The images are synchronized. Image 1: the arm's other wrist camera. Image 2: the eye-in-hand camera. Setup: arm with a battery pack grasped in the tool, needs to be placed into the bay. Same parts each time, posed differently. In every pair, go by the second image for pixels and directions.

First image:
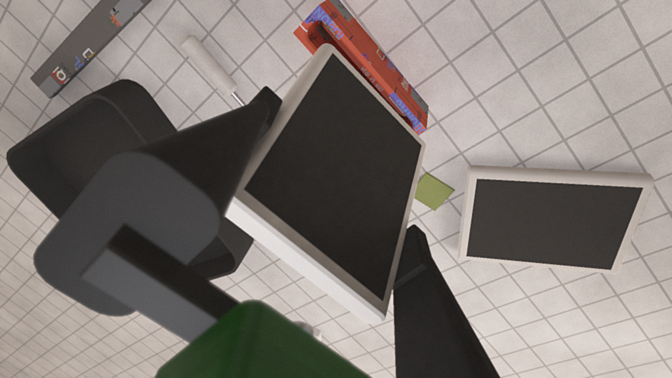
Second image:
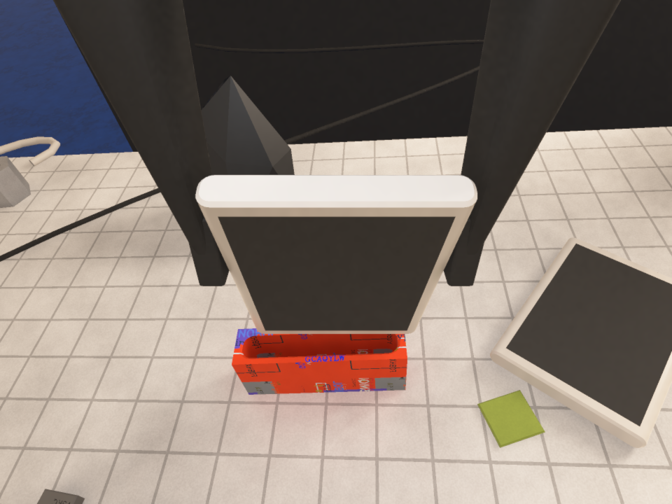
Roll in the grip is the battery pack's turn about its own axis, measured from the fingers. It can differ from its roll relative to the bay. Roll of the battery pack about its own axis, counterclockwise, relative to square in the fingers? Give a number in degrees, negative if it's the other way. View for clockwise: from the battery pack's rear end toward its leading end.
0
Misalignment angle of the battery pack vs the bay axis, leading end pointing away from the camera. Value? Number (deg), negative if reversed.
13

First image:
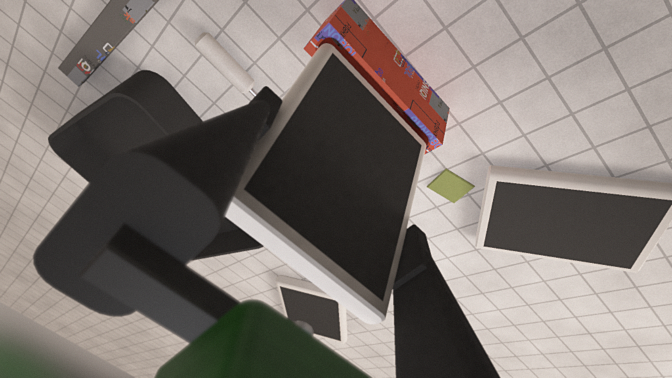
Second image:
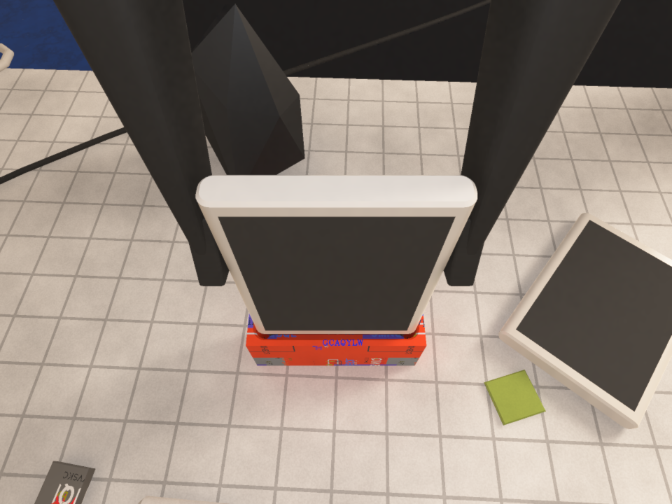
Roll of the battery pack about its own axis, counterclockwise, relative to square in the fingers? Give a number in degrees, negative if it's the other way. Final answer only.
0
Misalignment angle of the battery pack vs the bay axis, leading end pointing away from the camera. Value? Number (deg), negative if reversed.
0

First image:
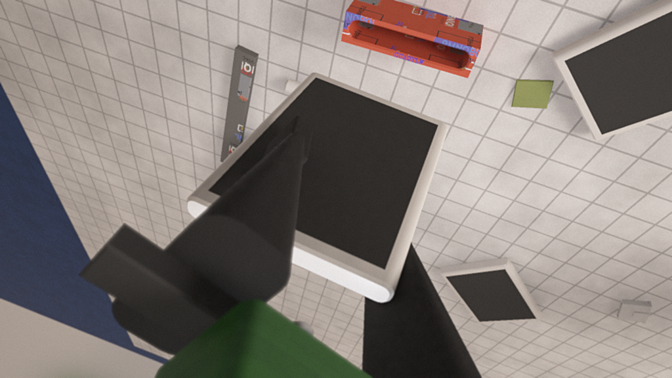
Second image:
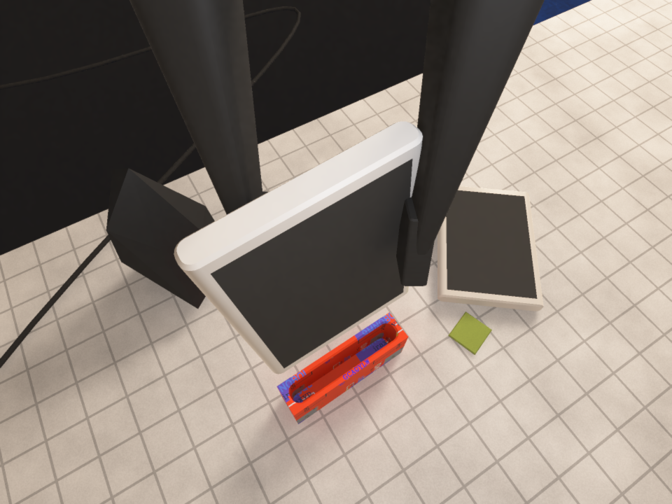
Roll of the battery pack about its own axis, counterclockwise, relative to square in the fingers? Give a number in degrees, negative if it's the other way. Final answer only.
32
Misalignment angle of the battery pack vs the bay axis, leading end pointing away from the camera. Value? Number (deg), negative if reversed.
0

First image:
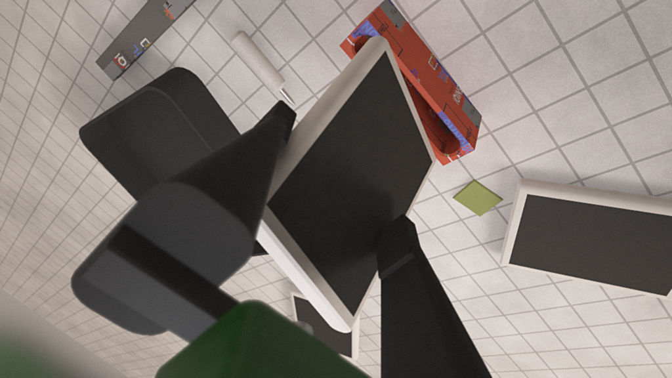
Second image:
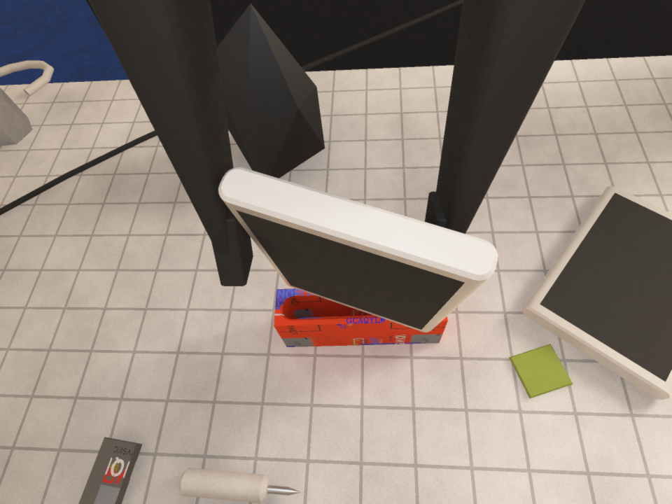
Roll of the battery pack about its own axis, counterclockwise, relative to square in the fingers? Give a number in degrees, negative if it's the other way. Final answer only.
-20
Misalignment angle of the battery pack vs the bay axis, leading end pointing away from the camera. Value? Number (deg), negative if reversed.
12
